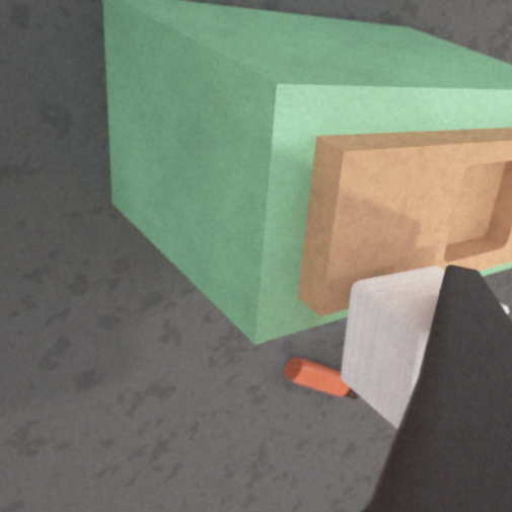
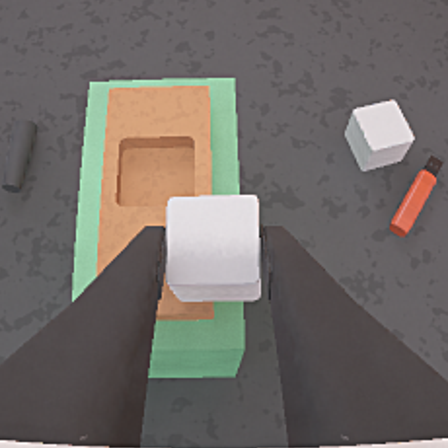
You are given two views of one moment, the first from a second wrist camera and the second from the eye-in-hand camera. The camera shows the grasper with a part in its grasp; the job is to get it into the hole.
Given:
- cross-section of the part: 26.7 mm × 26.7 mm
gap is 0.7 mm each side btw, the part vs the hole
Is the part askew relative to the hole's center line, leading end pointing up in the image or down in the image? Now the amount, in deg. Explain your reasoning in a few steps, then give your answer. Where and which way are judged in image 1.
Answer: Leading end at (390, 321)
10 mm back along its center line: (416, 340)
If it were straight, that would be at (417, 343)
The difference has a component of 1.8 px up in the image
At about 4.25 px/mm, that's 1.8 / 4.25 = 0.4 mm
Its rear end leans asin(0.4 / 10) = 2° that way, so its leading end points down in the image
Answer: 2 degrees down

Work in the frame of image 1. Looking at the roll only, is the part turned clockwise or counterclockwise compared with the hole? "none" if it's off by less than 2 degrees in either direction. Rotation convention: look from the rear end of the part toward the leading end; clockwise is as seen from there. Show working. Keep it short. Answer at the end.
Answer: Across its leading end, its midline runs from (383, 366) to (397, 273)
Matched to the hole, that would run from (384, 366) to (396, 273)
So it's rolled about 1° clockwise
Answer: none

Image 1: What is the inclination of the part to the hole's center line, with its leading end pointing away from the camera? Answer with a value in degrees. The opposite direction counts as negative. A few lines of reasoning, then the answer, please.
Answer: If it were straight, the part would be seen about 55° from end-on
It's seen about 49° from end-on
Its rear end leans 55 - 49 = 6° closer to the camera, so its leading end points farther from the camera
Answer: 6

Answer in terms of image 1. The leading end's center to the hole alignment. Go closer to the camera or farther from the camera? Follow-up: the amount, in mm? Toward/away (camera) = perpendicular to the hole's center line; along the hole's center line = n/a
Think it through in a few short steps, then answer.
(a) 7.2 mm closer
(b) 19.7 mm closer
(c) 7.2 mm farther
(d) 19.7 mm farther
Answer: Image 1: leading end at (390, 321), hole at (487, 210)
Image 2: leading end at (218, 260), hole at (155, 170)
Let g be the gap along the axis, d the offset away from image 1's camera, and s the offset downward in image 1
s ≈ 37.8 mm
In image 1 it looks -7.8 mm out along the axis: 0.84 g + 0.55 d - 0.07 s = -7.8
In image 2 it looks 14.2 mm across the axis (right is positive): 0.68 d + 0.73 s = 14.2
Solving: g = 6.8 mm, d = -19.7 mm
Answer: d

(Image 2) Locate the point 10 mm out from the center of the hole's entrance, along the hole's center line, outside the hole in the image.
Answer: (153, 157)

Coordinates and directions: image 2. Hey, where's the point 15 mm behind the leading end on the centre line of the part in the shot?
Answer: (215, 248)

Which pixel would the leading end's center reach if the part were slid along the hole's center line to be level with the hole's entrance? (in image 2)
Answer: (218, 267)

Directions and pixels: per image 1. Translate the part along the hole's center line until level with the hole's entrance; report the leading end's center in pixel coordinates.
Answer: (372, 307)

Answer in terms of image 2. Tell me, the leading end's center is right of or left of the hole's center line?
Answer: right

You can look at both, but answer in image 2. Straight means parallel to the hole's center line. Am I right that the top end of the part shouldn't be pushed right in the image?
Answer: No
